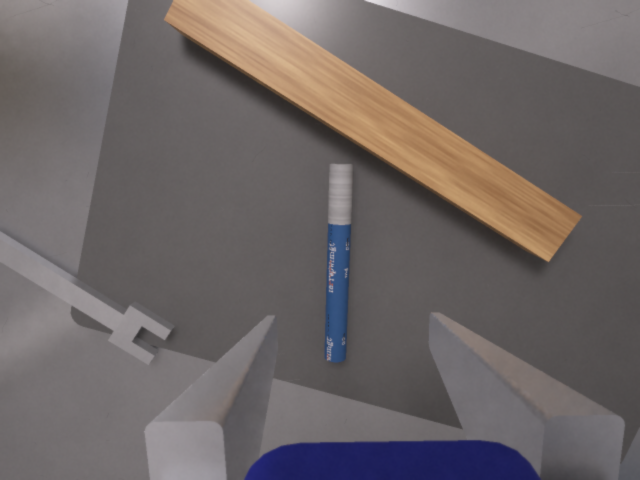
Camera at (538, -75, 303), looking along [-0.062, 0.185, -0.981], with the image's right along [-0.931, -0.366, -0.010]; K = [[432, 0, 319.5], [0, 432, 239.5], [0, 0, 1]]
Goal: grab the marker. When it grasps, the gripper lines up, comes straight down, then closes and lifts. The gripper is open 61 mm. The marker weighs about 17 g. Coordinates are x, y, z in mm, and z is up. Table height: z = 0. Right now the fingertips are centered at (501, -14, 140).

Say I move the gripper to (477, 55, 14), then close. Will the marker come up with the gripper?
No

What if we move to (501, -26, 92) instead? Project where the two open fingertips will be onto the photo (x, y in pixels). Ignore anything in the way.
(295, 273) and (416, 271)

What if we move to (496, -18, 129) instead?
(294, 319) and (437, 316)

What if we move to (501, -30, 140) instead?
(291, 297) and (445, 294)

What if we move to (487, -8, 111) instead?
(308, 330) and (438, 327)
